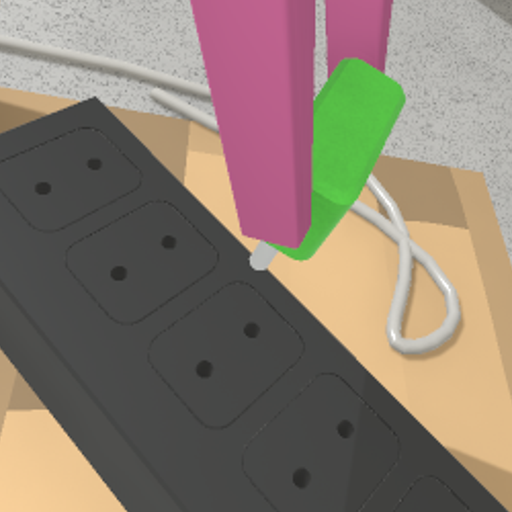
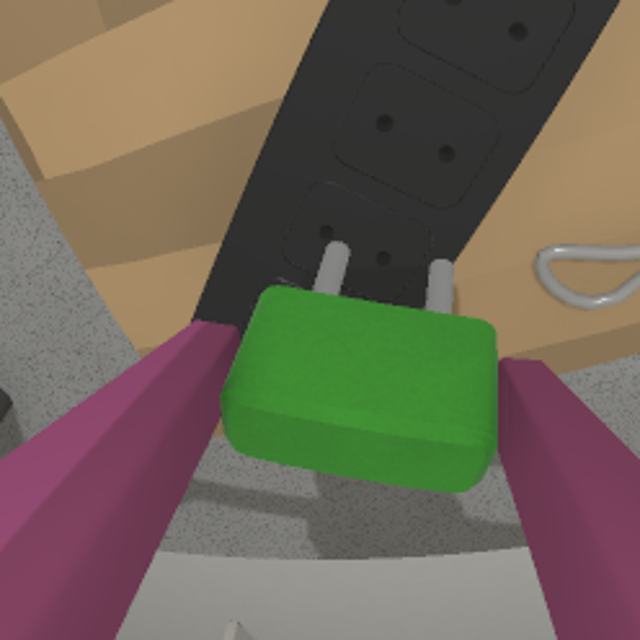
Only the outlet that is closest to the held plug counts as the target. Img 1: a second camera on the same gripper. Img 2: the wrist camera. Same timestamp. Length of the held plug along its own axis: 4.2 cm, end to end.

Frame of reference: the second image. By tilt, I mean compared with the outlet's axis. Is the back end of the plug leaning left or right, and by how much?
Left, 3°
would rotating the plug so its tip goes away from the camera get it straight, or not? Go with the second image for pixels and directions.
yes
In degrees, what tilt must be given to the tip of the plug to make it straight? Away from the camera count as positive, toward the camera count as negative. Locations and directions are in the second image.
+5°
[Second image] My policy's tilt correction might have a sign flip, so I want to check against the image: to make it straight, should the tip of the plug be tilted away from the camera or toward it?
The tip should be tilted away from the camera.
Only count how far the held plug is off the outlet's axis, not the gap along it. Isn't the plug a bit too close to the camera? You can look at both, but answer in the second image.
Yes
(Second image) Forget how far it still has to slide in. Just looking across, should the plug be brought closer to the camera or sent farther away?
farther away
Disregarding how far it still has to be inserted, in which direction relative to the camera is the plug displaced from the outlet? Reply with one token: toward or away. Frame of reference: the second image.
toward
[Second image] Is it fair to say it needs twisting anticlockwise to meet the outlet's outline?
No
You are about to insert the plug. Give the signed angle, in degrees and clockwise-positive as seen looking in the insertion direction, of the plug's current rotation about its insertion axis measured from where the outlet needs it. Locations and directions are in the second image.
-20°
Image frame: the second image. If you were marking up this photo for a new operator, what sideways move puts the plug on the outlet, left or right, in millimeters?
Right, 3.7 mm
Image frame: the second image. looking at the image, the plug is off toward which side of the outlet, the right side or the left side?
the left side
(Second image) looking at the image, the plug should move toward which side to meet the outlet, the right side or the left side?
the right side
